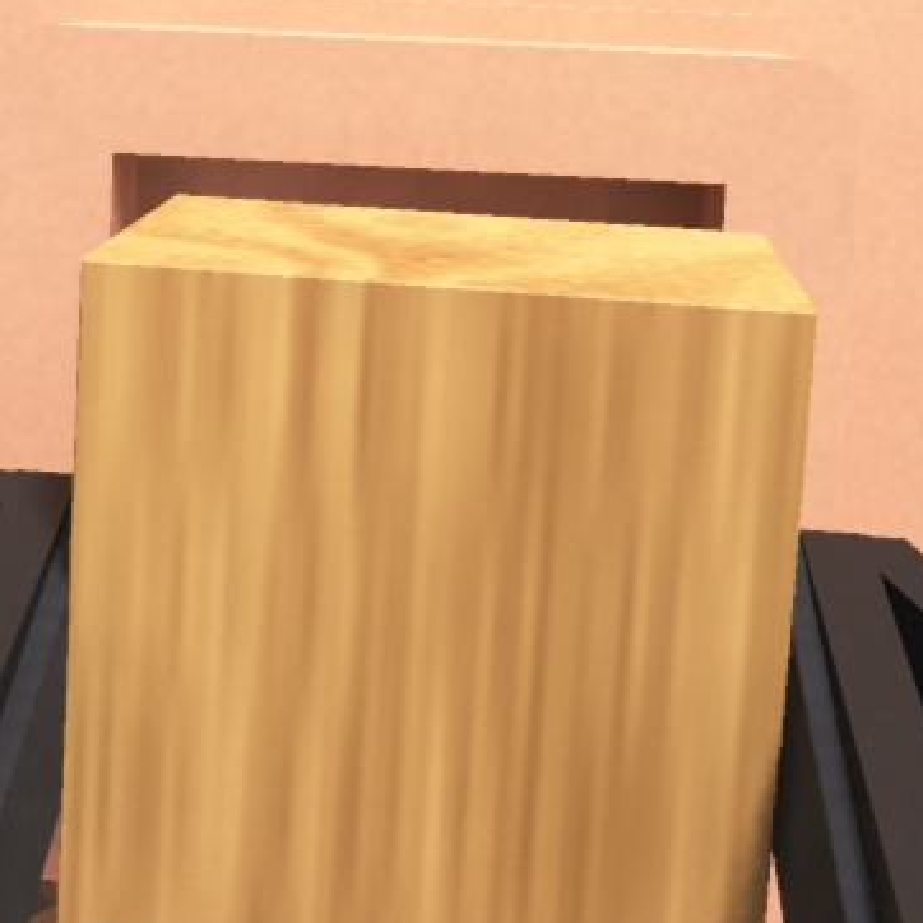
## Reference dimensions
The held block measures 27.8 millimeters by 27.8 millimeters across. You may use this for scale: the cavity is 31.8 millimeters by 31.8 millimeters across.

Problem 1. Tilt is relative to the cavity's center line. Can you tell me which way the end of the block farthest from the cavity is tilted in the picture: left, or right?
Left
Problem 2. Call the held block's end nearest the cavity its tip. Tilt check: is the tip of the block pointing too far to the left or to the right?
right
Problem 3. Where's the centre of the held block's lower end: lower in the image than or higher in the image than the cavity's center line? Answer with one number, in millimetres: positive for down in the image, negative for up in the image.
-0.6
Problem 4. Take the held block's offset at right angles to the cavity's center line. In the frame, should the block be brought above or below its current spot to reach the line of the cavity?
Below
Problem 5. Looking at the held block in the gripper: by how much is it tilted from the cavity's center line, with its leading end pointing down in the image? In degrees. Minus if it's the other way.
-1.2
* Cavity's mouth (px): (399, 467)
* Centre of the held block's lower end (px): (446, 497)
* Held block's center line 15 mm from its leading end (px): (427, 593)
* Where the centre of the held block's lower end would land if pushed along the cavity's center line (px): (447, 457)
